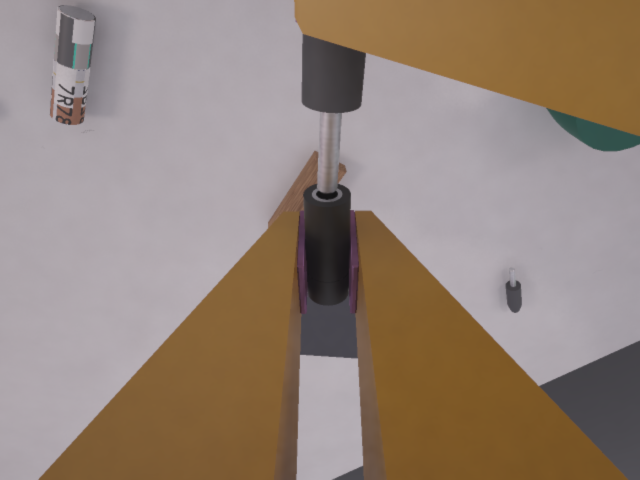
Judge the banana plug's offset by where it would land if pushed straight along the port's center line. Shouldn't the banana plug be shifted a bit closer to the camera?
Yes
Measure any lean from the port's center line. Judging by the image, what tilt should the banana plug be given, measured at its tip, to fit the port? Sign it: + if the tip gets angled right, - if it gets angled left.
3°
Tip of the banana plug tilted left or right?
Left
